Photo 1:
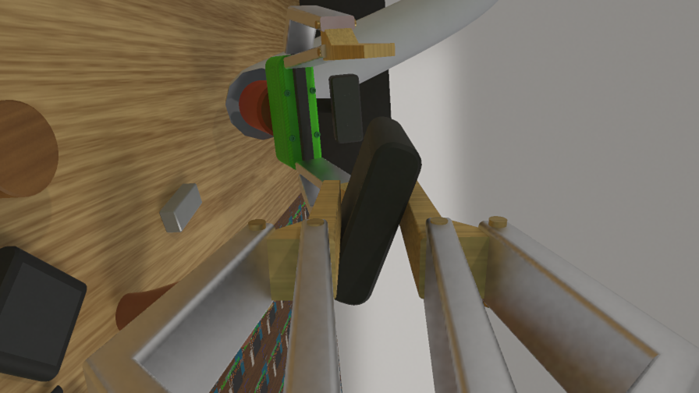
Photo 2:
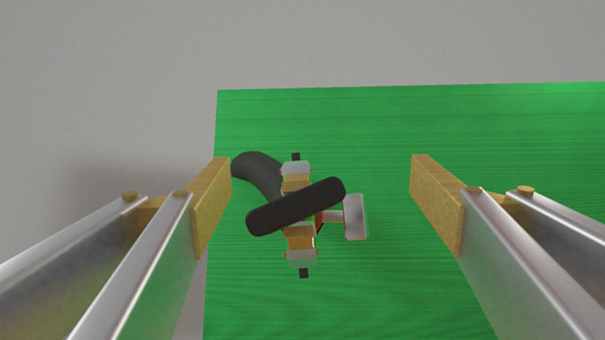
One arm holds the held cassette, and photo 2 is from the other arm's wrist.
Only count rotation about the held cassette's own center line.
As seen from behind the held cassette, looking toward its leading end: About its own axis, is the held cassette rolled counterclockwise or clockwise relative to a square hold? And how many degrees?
clockwise, 19.4°
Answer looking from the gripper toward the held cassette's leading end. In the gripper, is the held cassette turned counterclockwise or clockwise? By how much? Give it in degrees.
clockwise, 19.4°
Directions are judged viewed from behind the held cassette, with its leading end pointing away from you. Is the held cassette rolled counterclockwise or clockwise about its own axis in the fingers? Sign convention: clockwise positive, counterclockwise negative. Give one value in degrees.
19.4
